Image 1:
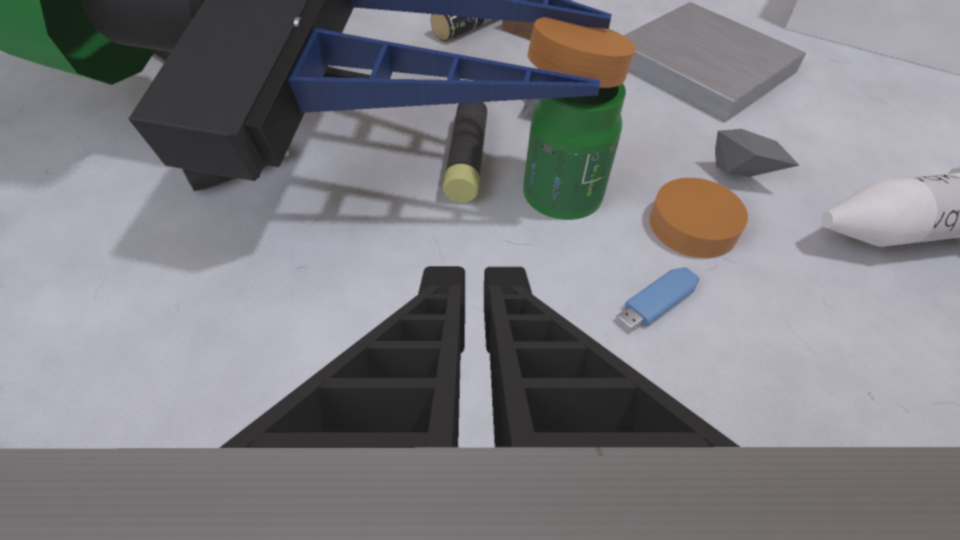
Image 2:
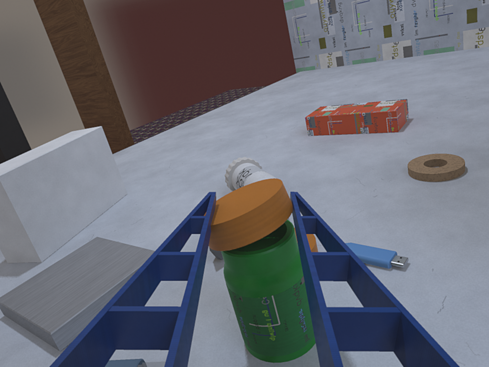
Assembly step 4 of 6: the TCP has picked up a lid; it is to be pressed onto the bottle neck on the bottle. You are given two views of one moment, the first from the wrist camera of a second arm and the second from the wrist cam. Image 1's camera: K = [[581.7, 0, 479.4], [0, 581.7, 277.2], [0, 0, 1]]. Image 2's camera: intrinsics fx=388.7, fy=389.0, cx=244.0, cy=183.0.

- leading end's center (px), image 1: [576, 66]
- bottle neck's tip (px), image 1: [583, 84]
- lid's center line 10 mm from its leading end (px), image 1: [584, 40]
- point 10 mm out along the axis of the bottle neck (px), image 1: [588, 61]
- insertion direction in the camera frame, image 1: [-0.04, 0.64, 0.77]
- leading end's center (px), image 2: [250, 224]
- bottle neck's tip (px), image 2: [256, 233]
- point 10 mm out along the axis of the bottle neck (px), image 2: [250, 213]
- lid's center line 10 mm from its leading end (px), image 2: [240, 204]
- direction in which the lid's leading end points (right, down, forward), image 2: [0.42, 0.88, 0.23]
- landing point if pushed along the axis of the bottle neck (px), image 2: [254, 238]
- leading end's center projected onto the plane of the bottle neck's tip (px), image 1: [573, 82]

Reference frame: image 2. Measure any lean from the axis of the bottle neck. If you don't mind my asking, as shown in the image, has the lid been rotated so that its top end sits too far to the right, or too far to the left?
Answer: Its top end sits 10.7° too far to the left.

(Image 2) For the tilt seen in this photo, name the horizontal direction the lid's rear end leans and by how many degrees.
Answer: Left, 10.7°

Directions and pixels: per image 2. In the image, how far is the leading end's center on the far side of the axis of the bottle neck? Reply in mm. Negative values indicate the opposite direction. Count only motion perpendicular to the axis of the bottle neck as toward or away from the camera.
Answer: -4

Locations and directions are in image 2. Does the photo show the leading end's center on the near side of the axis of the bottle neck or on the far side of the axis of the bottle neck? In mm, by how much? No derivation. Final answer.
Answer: near side, 4 mm

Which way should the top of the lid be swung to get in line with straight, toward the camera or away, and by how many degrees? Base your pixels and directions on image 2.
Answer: Toward the camera, 7.8°

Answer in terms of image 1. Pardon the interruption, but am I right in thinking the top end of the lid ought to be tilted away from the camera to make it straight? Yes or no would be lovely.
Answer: No

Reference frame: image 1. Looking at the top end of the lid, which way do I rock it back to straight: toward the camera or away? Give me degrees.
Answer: Toward the camera, 11.6°
